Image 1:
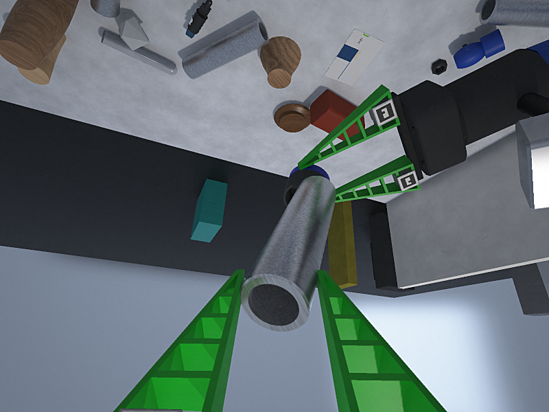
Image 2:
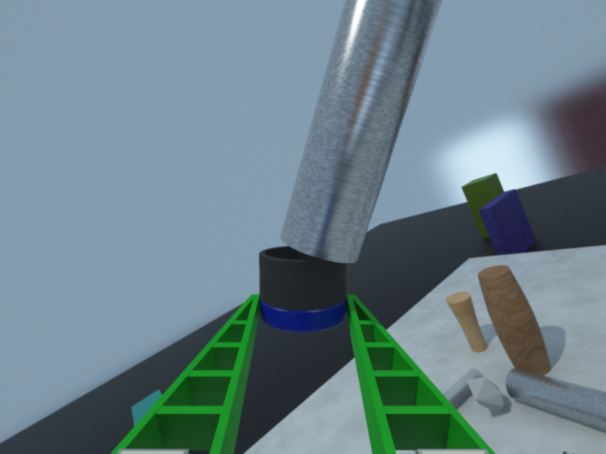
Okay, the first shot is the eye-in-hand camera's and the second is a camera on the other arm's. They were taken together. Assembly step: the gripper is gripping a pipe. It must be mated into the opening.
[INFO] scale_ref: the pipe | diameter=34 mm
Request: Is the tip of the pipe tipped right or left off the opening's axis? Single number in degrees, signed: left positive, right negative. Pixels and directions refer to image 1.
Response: -4
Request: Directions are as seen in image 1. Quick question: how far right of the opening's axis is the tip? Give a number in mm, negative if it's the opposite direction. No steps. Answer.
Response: +9.3
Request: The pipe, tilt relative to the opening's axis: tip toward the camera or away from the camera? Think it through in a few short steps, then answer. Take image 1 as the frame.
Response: If it were straight, the pipe would be seen about 40° from end-on
It's seen about 23° from end-on
Its rear end leans 40 - 23 = 17° toward the camera, so its tip points away from the camera
Answer: Away
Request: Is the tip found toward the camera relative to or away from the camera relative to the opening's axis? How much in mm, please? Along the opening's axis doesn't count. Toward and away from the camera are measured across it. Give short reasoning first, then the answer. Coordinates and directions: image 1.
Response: Image 1: tip at (316, 194), opening at (304, 200)
Image 2: tip at (318, 246), opening at (303, 252)
Let g be the gap along the axis, d the offset away from image 1's camera, and s the offset to the right in image 1
s ≈ 9.3 mm
In image 1 it looks -7.9 mm out along the axis: 0.66 g + 0.75 d - 0.02 s = -7.9
In image 2 it looks 2.2 mm out along the axis: 0.98 g + 0.1 d - 0.14 s = 2.2
Solving: g = 5.1 mm, d = -14.8 mm
Answer: 14.8 mm toward
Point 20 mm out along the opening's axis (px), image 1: (300, 215)
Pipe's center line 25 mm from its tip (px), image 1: (312, 205)
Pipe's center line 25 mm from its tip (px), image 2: (335, 189)
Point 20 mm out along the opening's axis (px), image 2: (303, 209)
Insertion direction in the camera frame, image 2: [0.00, 1.00, 0.10]
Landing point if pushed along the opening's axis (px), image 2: (318, 258)
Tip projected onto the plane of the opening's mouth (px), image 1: (317, 190)
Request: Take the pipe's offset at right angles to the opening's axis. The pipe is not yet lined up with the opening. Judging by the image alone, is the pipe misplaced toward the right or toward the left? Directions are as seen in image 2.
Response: Toward the right
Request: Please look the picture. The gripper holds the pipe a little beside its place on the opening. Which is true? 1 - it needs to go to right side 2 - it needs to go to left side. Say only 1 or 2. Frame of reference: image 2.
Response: 2
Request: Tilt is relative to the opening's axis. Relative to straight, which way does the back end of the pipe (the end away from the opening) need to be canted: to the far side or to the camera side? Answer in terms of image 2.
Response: Far side
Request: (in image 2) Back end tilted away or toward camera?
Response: toward
